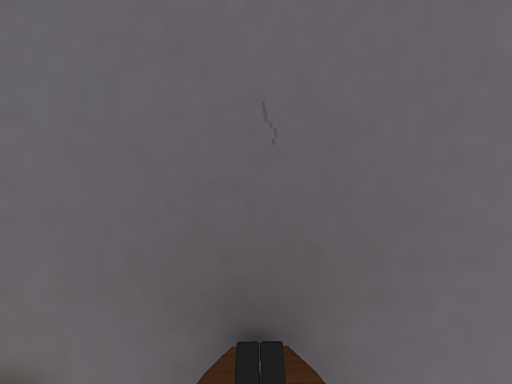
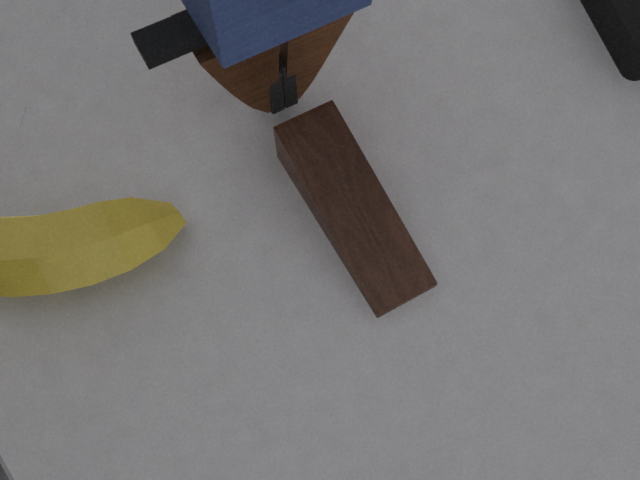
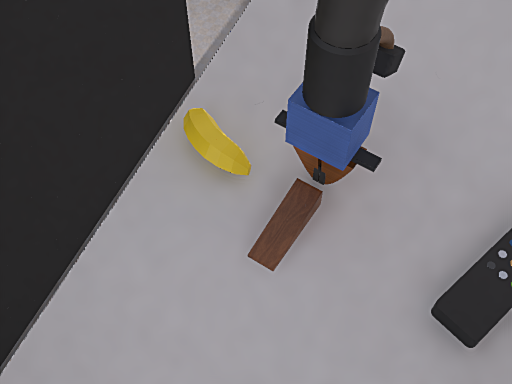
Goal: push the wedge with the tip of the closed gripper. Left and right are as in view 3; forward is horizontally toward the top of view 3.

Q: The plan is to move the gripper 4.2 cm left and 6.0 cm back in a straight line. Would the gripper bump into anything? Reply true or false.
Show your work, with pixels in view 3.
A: Path of the gripper's tip: (320, 178) to (277, 233)
Height above the table: 0.4 cm to 0.4 cm
After 1.8 cm, a finger hits the wedge at (310, 185).
Answer: true
